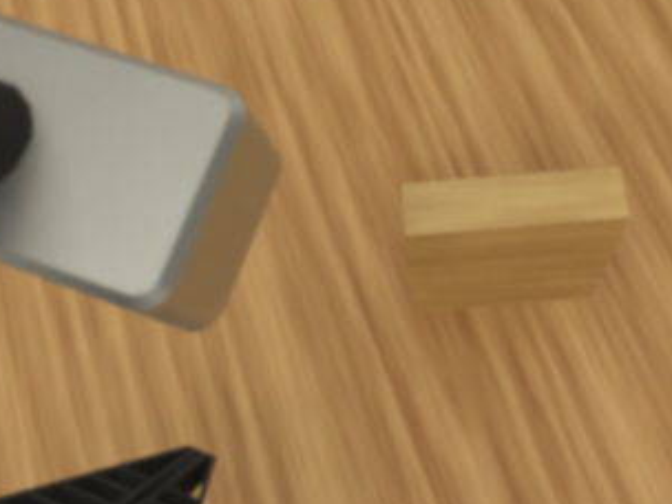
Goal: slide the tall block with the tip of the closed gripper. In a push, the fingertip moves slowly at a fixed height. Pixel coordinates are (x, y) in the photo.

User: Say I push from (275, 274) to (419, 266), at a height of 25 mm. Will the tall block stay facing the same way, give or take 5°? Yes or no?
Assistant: Yes
